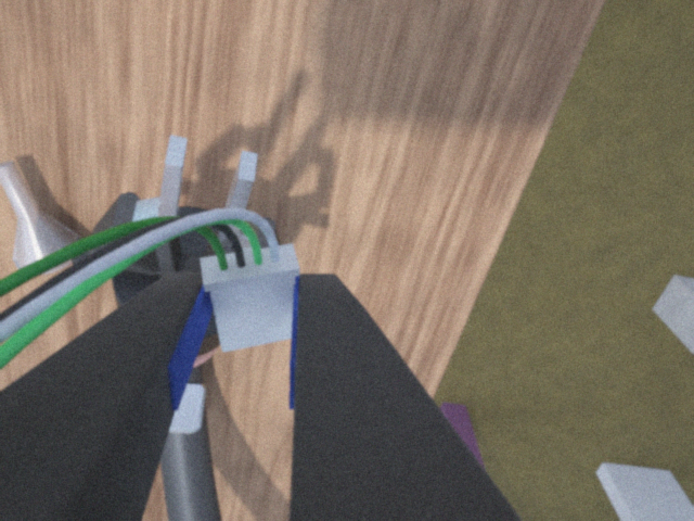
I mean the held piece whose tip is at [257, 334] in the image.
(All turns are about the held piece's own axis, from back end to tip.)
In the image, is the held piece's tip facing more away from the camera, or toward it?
away
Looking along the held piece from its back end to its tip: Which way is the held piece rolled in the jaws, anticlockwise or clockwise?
anticlockwise
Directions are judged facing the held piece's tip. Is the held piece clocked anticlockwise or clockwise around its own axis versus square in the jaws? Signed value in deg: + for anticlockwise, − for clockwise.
-13
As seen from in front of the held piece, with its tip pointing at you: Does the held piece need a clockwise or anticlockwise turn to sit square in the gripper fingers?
anticlockwise
